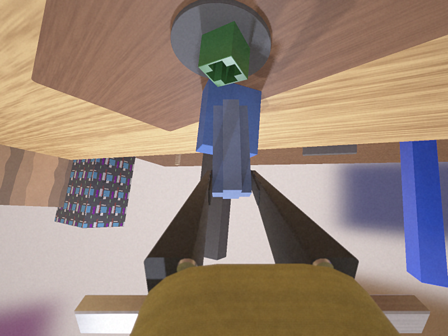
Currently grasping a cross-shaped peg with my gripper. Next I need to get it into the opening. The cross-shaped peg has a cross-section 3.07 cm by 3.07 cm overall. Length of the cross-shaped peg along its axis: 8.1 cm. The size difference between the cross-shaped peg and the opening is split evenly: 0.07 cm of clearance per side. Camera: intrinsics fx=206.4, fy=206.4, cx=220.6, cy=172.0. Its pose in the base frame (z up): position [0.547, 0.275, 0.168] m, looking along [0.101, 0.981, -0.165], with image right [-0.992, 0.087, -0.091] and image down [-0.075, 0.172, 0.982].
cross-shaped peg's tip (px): (230, 110)
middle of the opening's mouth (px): (223, 73)
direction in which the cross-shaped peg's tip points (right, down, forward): [0.00, -0.94, 0.33]
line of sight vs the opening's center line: 55 degrees
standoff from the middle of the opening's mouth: 37.3 mm
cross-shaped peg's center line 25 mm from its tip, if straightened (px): (227, 135)
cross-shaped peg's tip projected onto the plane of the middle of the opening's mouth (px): (233, 74)
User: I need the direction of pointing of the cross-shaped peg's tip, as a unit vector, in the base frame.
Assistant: [0.10, 0.16, -0.98]
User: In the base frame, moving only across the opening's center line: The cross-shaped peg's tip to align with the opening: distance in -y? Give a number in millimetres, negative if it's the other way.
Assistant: 0.8
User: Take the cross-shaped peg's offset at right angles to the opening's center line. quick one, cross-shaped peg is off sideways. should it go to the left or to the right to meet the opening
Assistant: to the left
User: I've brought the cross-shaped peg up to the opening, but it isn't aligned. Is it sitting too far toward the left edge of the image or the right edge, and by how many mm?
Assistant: The right edge, 9.4 mm
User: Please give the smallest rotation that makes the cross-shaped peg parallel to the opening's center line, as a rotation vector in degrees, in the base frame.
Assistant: [-9, 6, 0]
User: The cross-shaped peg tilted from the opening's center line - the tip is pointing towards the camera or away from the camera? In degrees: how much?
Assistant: 10 degrees away
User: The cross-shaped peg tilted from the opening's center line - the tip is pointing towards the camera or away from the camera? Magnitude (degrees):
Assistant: 10 degrees away
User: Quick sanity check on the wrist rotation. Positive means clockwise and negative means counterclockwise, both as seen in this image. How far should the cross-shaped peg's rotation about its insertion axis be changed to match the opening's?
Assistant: -30°
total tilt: 11 degrees
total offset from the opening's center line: 9.4 mm
